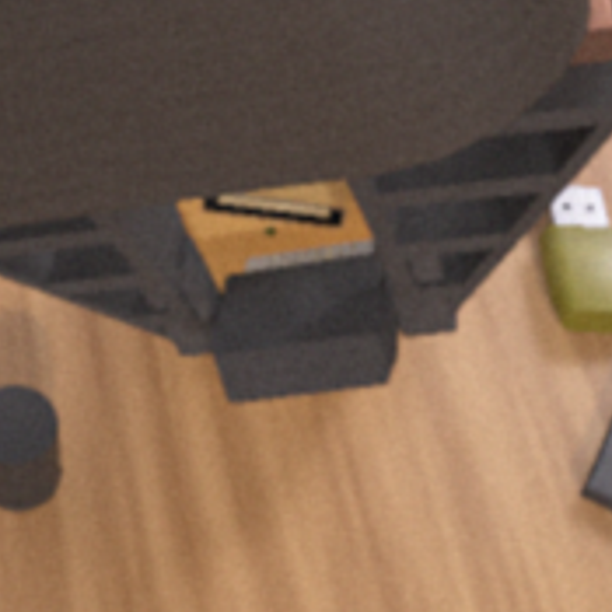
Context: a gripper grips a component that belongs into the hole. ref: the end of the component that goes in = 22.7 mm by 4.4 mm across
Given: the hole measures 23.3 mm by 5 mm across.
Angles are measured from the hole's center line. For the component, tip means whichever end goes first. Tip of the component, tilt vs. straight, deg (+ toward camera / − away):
-17°
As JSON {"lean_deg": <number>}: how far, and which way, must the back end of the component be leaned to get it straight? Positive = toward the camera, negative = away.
{"lean_deg": -17}
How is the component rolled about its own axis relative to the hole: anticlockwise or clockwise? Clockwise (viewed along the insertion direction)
Anticlockwise
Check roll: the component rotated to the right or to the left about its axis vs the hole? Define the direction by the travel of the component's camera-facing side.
Left
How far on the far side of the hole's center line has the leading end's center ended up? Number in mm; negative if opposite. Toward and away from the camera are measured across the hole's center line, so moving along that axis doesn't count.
+2.8
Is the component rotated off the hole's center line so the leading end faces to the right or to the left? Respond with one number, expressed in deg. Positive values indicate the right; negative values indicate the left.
+2
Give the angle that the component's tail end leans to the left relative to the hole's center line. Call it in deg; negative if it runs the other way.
+2
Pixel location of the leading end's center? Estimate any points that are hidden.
(316, 258)
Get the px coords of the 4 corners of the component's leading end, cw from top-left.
(246, 257), (381, 237), (387, 259), (253, 279)
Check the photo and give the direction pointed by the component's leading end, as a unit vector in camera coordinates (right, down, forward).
[0.22, -0.64, 0.74]
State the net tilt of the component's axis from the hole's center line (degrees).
17
